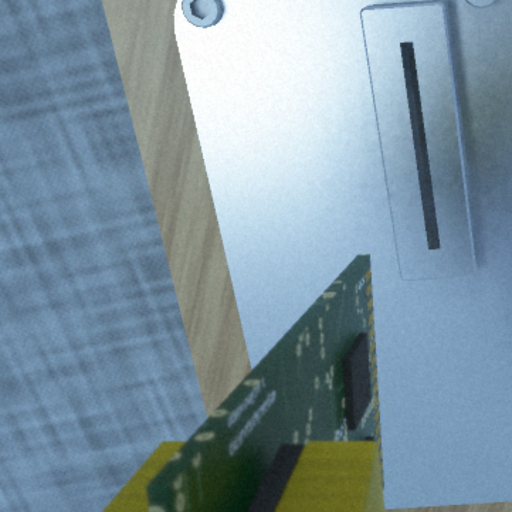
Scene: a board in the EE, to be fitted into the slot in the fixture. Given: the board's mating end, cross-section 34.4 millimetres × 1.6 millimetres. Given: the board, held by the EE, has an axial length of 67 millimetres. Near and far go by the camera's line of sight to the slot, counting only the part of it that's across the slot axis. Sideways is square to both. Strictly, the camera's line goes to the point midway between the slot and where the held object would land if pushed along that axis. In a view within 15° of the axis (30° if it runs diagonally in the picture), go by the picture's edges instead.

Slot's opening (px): (421, 150)
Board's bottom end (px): (371, 374)
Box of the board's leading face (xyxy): [358, 253, 384, 487]
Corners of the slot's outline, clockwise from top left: (399, 42), (412, 41), (440, 248), (428, 249)
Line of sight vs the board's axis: 23 degrees
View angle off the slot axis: 17 degrees
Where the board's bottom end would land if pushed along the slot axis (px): (411, 281)
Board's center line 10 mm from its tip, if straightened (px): (356, 411)
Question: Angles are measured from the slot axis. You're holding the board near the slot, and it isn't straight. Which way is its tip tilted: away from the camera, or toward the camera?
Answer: away
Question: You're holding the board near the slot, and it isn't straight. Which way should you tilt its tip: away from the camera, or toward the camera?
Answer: toward
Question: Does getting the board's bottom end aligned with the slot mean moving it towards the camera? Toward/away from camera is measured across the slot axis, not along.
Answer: Yes
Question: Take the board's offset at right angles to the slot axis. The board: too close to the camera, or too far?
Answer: Too far
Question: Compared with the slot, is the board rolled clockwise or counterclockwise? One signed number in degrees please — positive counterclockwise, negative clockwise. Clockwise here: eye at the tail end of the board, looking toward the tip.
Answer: -4
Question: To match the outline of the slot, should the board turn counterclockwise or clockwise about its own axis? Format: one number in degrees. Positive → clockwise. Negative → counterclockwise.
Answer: -4
